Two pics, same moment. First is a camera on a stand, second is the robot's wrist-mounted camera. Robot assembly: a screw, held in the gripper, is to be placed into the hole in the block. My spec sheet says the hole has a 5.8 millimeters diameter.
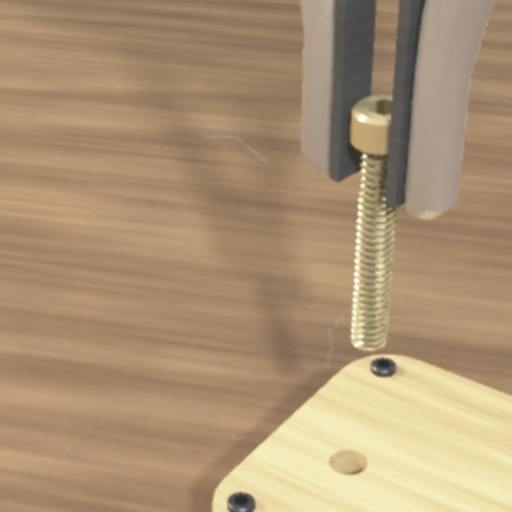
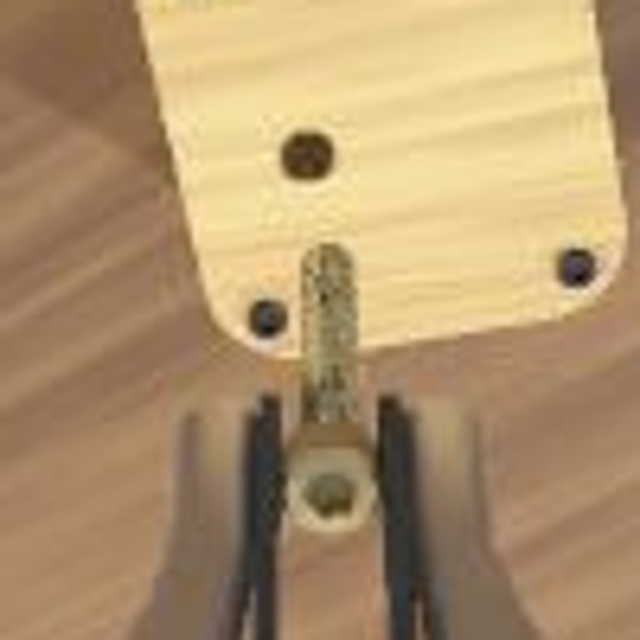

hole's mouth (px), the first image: (348, 462)
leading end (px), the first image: (368, 341)
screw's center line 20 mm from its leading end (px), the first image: (377, 214)
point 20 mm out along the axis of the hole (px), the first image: (354, 353)
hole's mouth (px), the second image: (307, 157)
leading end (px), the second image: (328, 265)
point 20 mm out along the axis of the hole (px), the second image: (308, 257)
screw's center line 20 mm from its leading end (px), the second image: (329, 387)
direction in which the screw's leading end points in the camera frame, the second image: [0.01, -0.40, 0.92]
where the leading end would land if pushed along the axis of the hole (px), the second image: (325, 150)
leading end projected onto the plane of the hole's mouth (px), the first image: (360, 465)
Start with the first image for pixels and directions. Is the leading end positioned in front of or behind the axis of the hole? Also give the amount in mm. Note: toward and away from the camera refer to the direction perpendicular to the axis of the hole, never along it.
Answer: 0.6 mm in front
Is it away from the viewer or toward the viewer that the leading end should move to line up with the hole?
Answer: away
